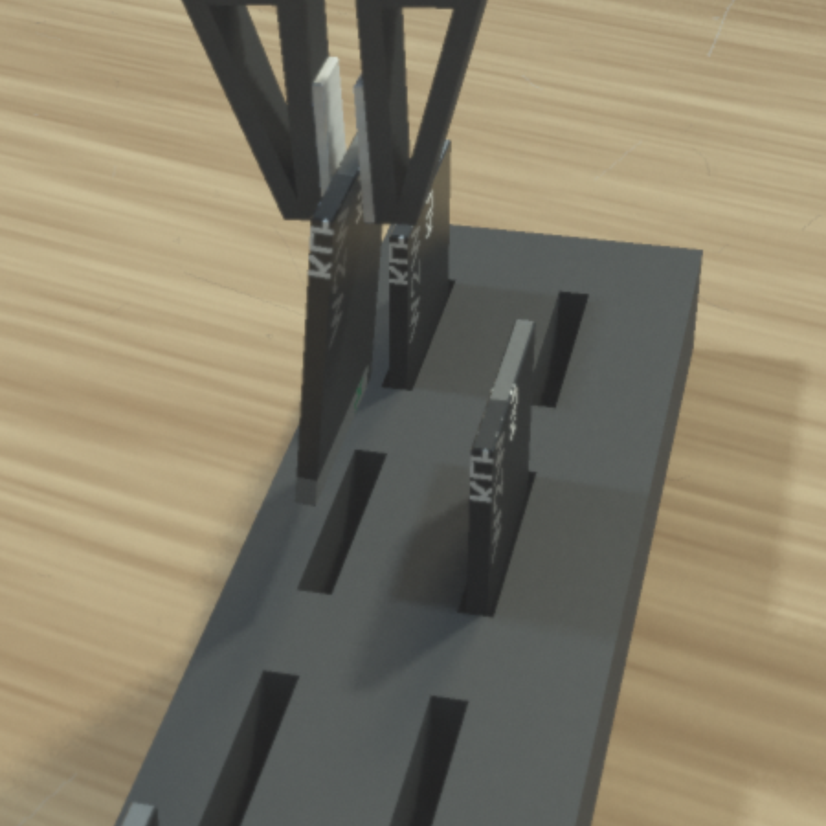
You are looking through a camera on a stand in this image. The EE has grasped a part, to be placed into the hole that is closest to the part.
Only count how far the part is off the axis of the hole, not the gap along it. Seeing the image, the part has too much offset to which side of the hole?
The left

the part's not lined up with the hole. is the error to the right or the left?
to the left

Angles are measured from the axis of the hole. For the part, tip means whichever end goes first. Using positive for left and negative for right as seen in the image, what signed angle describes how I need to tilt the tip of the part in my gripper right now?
-4.0°

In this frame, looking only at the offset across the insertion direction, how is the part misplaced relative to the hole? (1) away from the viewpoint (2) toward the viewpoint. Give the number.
1

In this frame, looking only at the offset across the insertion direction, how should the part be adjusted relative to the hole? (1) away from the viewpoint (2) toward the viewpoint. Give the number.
2
